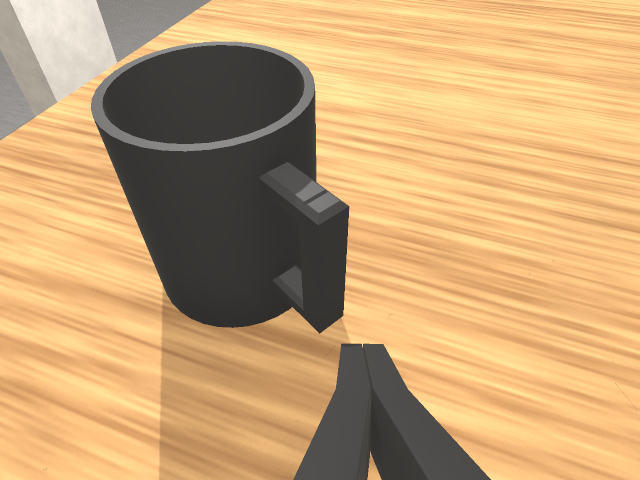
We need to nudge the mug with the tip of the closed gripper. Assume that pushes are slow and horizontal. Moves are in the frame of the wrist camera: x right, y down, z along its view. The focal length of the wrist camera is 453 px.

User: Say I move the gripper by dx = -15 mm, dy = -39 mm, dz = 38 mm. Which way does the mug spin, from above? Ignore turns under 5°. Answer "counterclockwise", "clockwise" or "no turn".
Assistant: counterclockwise
